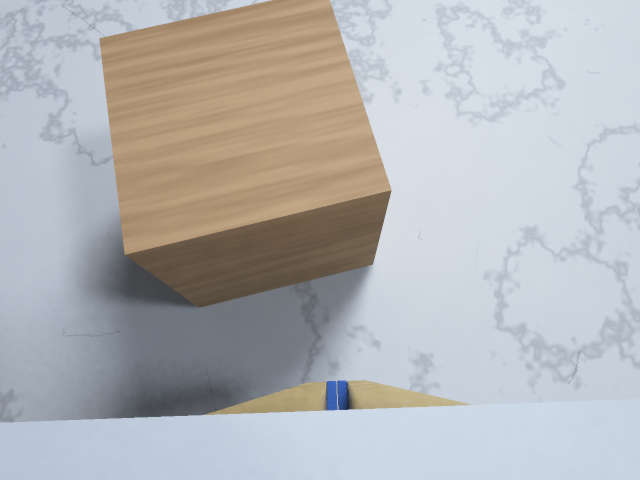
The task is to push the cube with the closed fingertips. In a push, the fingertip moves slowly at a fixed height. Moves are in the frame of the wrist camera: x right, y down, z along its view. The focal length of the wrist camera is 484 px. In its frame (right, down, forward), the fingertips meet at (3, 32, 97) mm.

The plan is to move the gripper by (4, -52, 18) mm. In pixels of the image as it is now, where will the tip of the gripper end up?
(353, 154)

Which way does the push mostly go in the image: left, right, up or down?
up

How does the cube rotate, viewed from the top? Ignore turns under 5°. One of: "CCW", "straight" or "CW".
CCW

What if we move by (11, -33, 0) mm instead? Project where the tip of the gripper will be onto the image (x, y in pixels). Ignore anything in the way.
(390, 230)
